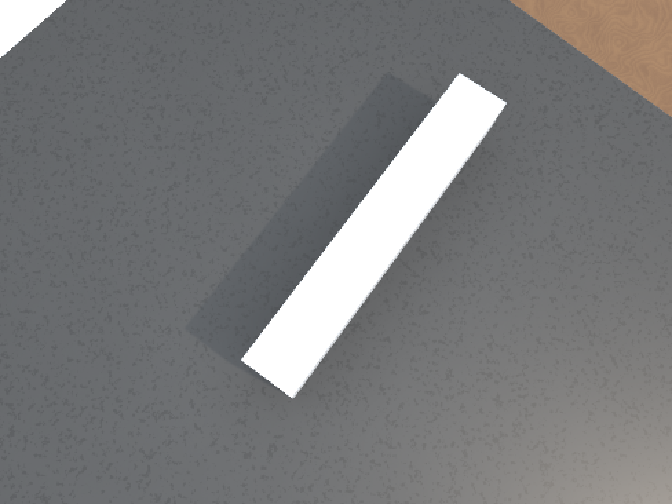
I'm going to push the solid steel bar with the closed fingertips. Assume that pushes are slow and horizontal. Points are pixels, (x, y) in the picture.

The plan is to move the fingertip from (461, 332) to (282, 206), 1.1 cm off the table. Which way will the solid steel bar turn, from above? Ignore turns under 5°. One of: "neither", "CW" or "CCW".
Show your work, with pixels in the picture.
In the picture, it goes mostly left.
The center of mass is at (376, 234).
The push's line passes below the center of mass.
Pushing left, below the center of mass, turns it clockwise.
Answer: CW
